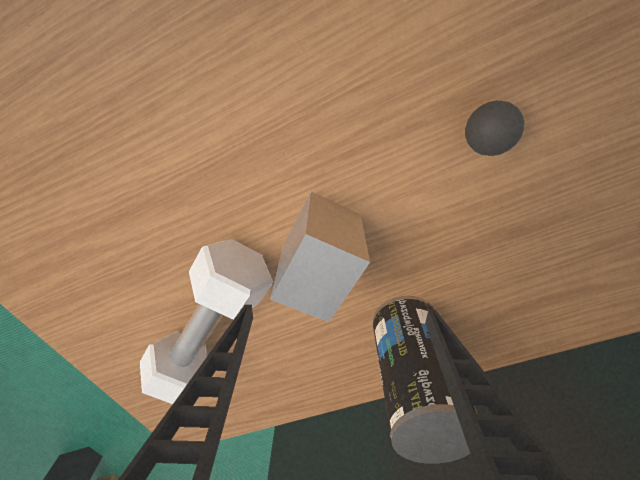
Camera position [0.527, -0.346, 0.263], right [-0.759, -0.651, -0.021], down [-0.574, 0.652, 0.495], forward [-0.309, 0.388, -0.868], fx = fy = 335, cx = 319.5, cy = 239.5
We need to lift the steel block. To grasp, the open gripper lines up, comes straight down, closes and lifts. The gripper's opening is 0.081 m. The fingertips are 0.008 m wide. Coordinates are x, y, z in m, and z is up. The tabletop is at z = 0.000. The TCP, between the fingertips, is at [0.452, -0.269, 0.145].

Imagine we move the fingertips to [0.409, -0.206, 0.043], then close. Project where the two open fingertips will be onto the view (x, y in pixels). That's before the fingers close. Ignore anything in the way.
[274, 297] and [371, 300]

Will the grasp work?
No
